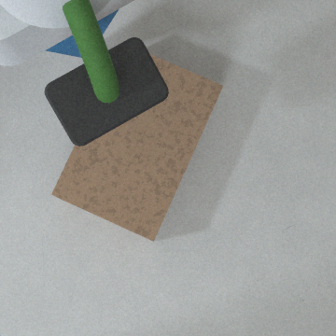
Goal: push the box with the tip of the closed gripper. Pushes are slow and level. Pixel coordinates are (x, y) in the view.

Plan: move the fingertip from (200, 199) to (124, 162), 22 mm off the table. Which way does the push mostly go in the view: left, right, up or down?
left

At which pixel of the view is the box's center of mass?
(138, 143)

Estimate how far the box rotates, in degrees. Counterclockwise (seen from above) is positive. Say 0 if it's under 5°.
-28
